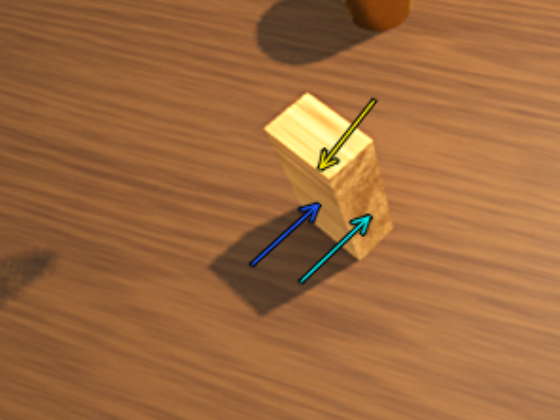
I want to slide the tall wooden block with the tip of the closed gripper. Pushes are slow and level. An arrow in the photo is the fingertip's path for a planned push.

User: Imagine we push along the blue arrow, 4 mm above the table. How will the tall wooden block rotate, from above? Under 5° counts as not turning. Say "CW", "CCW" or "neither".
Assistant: CW
